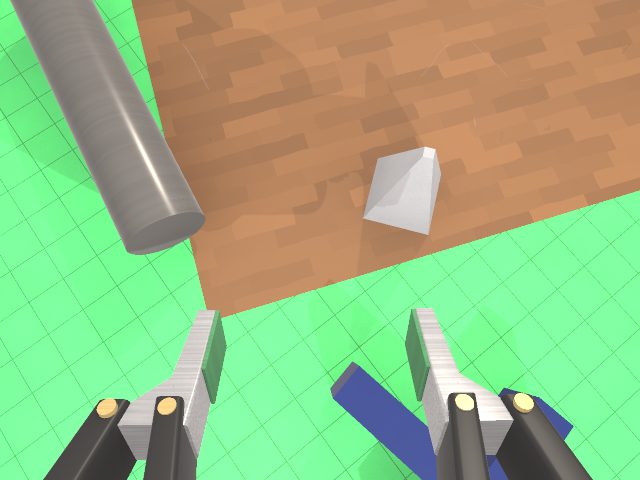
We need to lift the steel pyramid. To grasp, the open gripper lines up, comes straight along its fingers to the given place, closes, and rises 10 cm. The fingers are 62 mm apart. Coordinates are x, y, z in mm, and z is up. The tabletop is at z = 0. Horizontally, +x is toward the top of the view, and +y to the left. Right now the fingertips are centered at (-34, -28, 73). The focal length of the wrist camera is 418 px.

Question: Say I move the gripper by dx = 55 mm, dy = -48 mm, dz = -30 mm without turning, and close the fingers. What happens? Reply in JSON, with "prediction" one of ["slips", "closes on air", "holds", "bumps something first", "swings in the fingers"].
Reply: {"prediction": "closes on air"}

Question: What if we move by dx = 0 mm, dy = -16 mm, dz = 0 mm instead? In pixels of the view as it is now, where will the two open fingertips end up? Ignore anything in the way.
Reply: (269, 328) and (453, 326)

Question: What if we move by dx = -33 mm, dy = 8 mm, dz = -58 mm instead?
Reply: (228, 405) and (365, 403)

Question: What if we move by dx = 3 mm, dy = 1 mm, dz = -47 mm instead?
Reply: (243, 324) and (382, 322)
